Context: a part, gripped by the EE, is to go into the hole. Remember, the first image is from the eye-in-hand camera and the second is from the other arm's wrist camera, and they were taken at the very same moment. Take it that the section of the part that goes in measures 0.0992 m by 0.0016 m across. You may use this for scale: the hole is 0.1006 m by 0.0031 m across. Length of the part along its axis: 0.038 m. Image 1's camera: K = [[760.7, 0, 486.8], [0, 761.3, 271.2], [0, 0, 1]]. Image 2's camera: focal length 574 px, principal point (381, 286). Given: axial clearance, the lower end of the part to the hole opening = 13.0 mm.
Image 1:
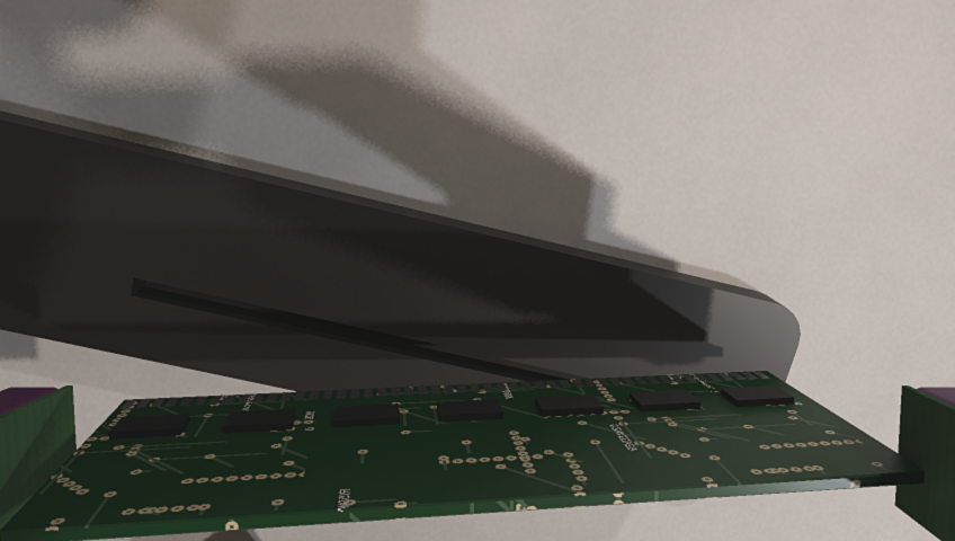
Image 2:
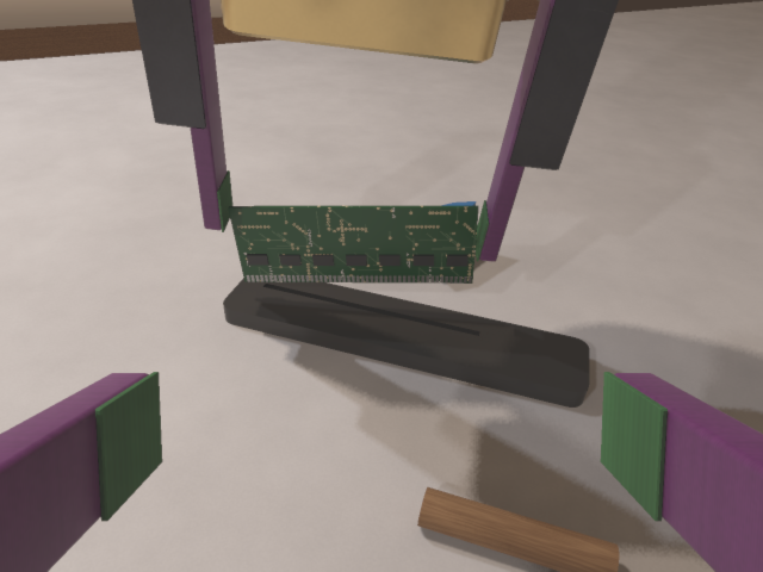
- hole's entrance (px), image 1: (432, 352)
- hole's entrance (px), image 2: (367, 308)
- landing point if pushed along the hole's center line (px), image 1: (461, 359)
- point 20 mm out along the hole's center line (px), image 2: (369, 271)
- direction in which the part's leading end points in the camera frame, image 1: [-0.13, -0.18, 0.97]

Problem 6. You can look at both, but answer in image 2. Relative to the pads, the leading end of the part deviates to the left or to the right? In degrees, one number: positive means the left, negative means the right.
-8
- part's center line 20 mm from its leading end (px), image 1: (479, 440)

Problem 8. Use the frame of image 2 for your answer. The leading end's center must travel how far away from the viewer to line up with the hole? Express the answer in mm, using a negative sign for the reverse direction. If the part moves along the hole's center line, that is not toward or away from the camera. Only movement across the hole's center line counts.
-1.7

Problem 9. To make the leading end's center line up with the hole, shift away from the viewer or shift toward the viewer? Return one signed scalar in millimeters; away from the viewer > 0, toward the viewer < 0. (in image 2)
-1.7

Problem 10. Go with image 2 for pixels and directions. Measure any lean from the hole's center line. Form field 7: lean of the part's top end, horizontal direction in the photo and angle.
Left, 5°

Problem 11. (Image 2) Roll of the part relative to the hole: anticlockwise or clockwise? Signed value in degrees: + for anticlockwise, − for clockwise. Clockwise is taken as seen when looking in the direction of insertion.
14

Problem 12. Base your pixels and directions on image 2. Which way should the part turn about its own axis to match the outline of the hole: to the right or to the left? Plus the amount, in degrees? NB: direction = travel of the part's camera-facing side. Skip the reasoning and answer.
14 degrees left
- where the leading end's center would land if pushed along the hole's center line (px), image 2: (356, 305)
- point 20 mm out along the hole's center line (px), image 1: (430, 398)
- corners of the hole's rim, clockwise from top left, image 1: (141, 279), (705, 403), (700, 419), (138, 297)
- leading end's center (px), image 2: (357, 281)
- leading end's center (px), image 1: (463, 388)

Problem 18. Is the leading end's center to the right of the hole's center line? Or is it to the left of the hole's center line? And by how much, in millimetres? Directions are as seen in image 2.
4.8 mm left

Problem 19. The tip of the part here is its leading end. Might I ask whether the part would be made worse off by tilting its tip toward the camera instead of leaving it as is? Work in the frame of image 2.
No

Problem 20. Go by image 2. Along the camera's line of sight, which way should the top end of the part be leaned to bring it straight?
Away from the camera

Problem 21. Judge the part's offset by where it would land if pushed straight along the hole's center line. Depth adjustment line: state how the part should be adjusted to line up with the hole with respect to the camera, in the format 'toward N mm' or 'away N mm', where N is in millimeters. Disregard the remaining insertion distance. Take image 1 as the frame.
toward 1.4 mm

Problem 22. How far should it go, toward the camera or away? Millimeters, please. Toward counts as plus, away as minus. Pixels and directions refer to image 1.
+1.4 mm

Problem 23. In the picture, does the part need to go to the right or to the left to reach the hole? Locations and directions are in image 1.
It needs to go to the left.

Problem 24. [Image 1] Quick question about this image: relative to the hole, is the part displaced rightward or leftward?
It's displaced rightward.
